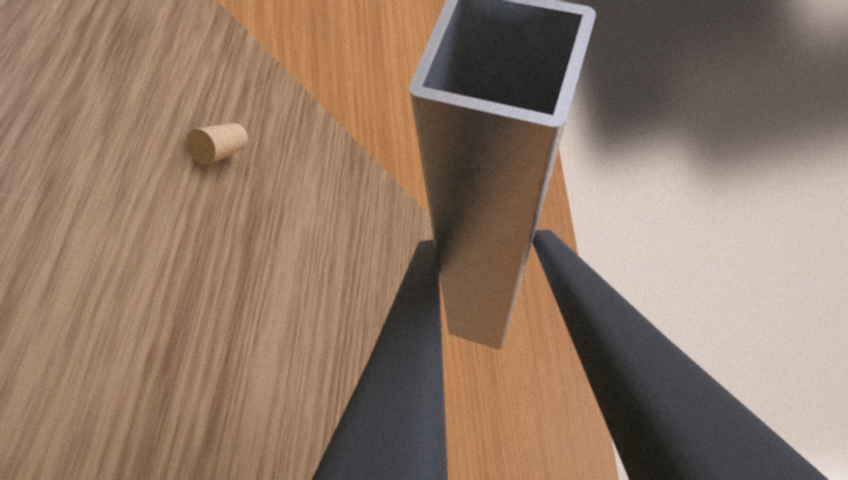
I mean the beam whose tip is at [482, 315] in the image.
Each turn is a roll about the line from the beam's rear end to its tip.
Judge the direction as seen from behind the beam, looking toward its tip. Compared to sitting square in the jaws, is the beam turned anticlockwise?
no
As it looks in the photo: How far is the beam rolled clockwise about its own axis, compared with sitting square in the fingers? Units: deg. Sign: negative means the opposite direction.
22
